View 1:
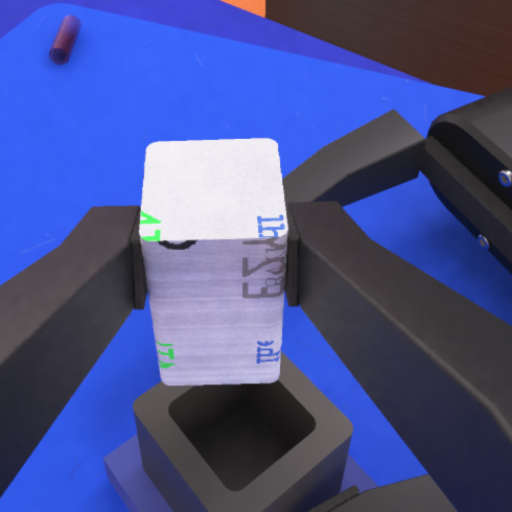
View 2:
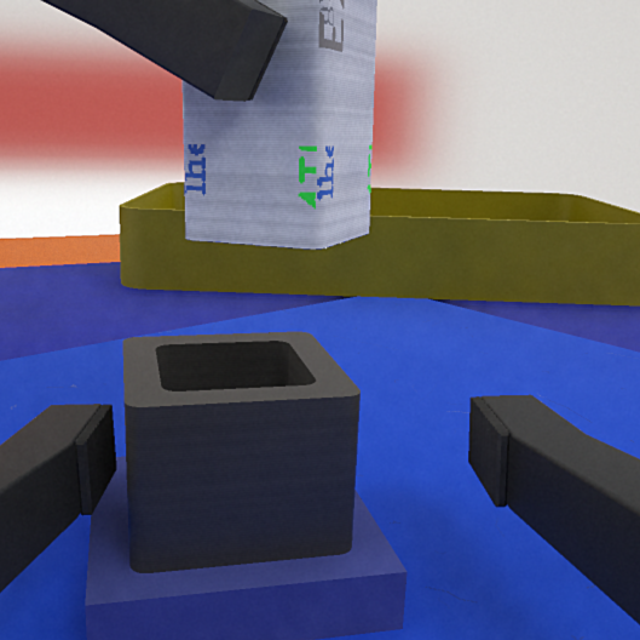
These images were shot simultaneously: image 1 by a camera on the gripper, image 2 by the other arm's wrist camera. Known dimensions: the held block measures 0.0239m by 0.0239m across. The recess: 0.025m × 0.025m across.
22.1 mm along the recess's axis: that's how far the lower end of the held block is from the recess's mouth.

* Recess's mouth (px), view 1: (241, 416)
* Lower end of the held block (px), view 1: (219, 332)
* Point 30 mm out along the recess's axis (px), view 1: (242, 336)
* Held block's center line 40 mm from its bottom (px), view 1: (213, 200)
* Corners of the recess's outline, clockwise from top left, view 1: (163, 407), (247, 348), (321, 424), (233, 496)
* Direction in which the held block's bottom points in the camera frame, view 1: [0.03, 0.76, 0.65]
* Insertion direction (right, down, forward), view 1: [0.02, 0.77, 0.63]
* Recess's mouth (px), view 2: (231, 363)
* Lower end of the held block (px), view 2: (280, 235)
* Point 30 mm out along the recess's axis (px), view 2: (232, 186)
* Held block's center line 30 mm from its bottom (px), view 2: (282, 44)
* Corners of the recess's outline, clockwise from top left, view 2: (154, 345), (287, 340), (319, 384), (162, 392)
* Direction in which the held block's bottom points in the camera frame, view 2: [-0.01, 0.97, 0.25]
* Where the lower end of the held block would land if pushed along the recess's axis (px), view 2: (277, 362)
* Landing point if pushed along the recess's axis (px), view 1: (220, 389)
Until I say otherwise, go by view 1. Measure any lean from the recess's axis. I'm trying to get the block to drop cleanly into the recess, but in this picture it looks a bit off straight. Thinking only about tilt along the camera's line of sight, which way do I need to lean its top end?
Away from the camera
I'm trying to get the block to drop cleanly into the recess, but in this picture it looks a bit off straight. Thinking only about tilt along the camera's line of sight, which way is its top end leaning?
Toward the camera
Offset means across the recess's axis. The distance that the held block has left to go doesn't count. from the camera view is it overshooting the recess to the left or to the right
to the left
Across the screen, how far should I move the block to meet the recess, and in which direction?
4.8 mm to the right
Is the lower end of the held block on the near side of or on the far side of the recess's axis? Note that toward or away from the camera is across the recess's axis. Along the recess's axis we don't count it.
Far side
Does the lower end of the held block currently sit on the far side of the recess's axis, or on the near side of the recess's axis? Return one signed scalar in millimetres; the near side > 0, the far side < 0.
-6.5
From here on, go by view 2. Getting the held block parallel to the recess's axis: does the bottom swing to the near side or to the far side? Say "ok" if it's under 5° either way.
ok
